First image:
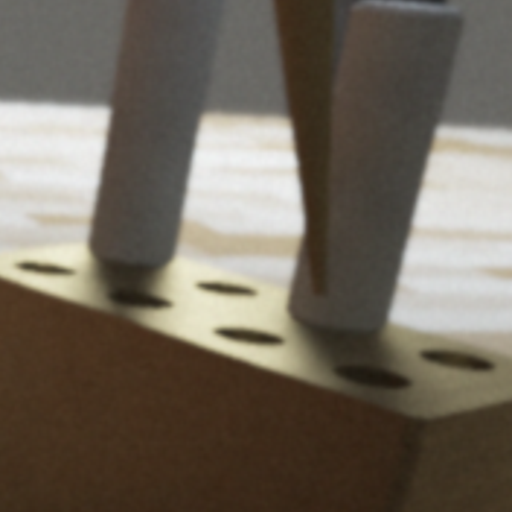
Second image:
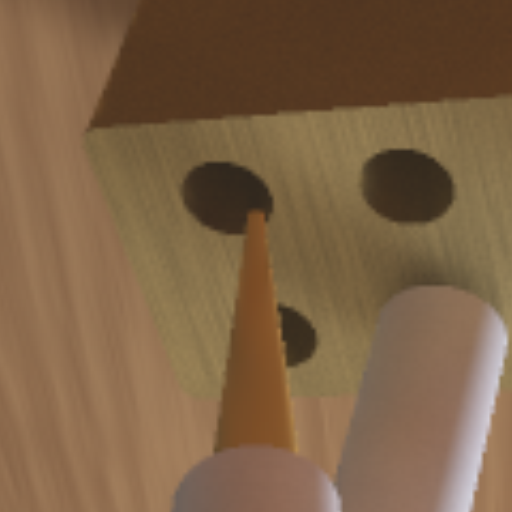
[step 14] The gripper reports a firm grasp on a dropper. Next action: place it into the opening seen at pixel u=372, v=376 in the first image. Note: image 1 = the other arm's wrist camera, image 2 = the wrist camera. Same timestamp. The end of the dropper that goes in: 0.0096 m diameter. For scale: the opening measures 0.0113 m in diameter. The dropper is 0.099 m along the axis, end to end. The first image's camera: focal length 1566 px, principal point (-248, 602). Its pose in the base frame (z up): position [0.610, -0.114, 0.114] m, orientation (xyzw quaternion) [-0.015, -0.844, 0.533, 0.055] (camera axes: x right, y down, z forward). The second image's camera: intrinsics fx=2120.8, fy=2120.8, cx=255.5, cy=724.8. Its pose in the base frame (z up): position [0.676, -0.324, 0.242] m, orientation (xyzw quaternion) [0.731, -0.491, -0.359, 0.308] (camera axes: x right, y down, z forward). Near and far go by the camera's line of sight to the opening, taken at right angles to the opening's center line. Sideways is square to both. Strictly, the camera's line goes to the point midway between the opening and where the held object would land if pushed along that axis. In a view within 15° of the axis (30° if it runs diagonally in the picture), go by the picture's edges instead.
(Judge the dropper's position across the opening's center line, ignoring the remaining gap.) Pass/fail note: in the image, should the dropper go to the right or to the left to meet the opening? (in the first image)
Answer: To the right
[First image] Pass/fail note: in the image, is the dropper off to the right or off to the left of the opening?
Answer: Off to the left
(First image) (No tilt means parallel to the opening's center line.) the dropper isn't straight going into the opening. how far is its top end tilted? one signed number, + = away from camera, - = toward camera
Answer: +3°
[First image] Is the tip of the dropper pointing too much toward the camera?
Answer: Yes
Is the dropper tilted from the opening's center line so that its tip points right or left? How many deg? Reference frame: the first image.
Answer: Right, 16°
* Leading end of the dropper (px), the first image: (319, 294)
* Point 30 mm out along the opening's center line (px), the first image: (425, 165)
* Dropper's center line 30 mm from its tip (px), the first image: (308, 76)
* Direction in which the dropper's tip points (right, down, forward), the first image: [0.16, 0.95, 0.28]
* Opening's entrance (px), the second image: (227, 198)
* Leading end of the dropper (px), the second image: (256, 217)
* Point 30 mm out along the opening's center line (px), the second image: (165, 378)
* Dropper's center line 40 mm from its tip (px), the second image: (256, 438)
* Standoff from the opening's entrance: 10.7 mm
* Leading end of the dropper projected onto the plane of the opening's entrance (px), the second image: (276, 155)
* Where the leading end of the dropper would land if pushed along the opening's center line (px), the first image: (303, 366)
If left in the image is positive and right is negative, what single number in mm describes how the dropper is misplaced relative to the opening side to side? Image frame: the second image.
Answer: -3.8 mm
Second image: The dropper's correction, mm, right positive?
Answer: -3.8 mm
